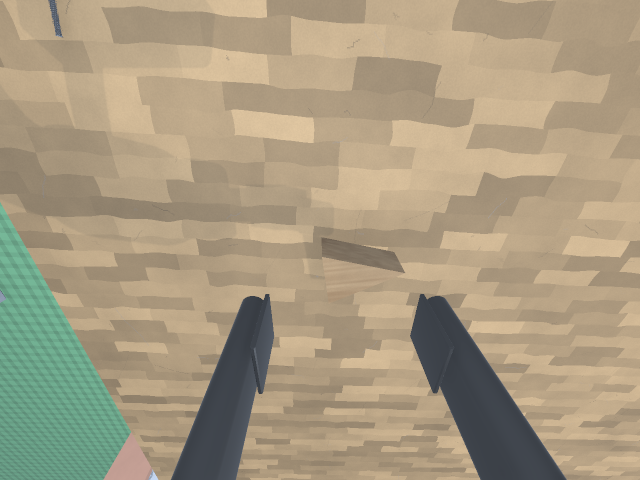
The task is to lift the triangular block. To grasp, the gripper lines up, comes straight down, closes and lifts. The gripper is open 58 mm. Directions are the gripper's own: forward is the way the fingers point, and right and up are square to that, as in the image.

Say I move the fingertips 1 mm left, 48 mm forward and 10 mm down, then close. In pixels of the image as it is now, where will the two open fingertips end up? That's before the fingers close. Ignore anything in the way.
(284, 269) and (381, 269)

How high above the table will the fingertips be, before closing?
33 mm

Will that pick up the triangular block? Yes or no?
No

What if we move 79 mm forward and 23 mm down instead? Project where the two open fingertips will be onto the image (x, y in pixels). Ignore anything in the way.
(292, 260) and (372, 260)

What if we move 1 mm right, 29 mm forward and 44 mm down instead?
(288, 335) and (385, 335)

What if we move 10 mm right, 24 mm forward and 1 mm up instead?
(300, 278) and (419, 278)
